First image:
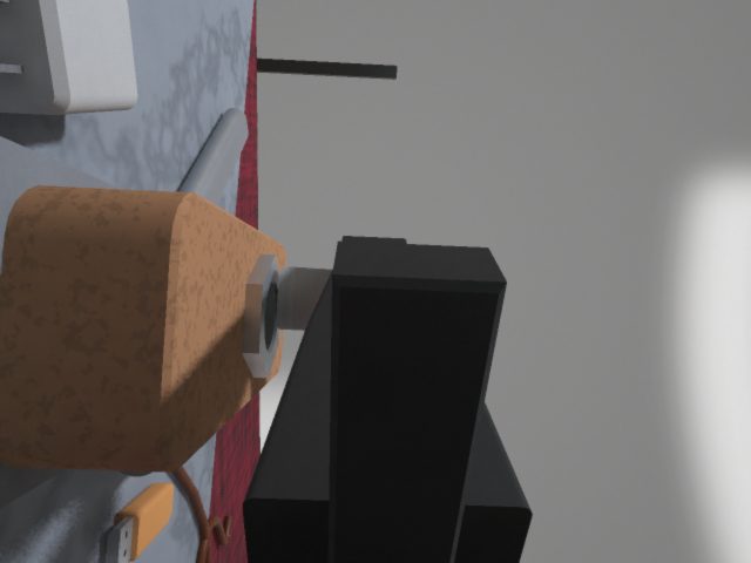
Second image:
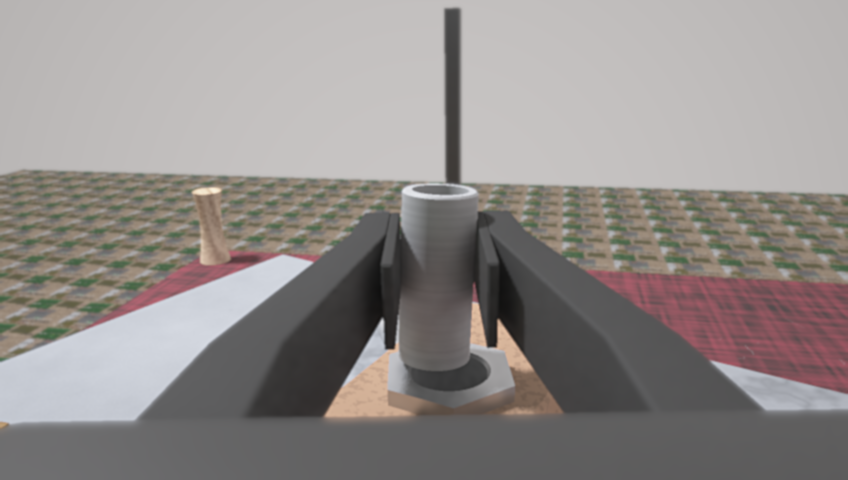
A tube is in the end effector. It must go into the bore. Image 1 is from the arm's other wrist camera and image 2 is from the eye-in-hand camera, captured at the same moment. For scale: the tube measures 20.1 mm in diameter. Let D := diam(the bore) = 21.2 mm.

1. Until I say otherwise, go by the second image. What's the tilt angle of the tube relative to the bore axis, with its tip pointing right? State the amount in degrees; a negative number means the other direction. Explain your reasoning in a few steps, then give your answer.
Tip at (433, 354)
30 mm back along its center line: (438, 252)
If it were straight, that would be at (432, 253)
The difference has a component of 5.6 px right
At about 3.74 px/mm, that's 5.6 / 3.74 = 1.5 mm
Its tail end leans asin(1.5 / 30) = 3° that way, so its tip points left
Answer: -3
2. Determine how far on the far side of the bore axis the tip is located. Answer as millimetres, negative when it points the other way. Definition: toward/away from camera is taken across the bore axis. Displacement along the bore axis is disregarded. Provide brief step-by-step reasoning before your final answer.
The second image: tip at (433, 354), bore at (449, 369)
The first image: tip at (280, 297), bore at (272, 315)
Let g be the gap along the axis, d the offset away from the second image's camera, and s the offset to the right in the second image
s ≈ -4.2 mm
In the second image it looks 4.0 mm out along the axis: 0.87 g + 0.49 d + 0.01 s = 4.0
In the first image it looks -5.9 mm across the axis (down is positive): -0.51 d + 0.86 s = -5.9
Solving: g = 2.1 mm, d = 4.5 mm
Answer: 4.5
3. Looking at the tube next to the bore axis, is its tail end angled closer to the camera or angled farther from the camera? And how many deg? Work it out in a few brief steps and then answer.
If it were straight, the tube would be seen about 62° from end-on
It's seen about 65° from end-on
Its tail end leans 65 - 62 = 3° farther from the camera, so its tip points closer to the camera
Answer: 3 degrees farther
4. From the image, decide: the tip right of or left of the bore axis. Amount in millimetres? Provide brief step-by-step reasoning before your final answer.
Tip at (433, 354), bore at (449, 369)
Gap along the axis ≈ 2.0 mm
Pushed straight in, it lands at (434, 361)
Its miss has a component of 15.0 px left
Scale that way ≈ 3.6 px/mm
Offset = 15.0 / 3.6 = 4.2 mm
Answer: 4.2 mm left
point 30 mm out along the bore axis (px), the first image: (367, 319)
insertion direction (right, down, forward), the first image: [-1.00, -0.04, -0.02]
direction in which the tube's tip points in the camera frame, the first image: [-0.99, -0.07, -0.09]
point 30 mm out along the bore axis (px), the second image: (448, 266)
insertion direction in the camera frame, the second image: [0.02, 0.95, 0.31]
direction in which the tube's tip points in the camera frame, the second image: [-0.03, 0.97, 0.26]
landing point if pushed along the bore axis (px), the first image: (274, 297)
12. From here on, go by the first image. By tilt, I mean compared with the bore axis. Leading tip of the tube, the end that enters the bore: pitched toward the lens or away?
Toward the lens
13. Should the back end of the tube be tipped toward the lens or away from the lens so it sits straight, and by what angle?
Toward the lens, 4°
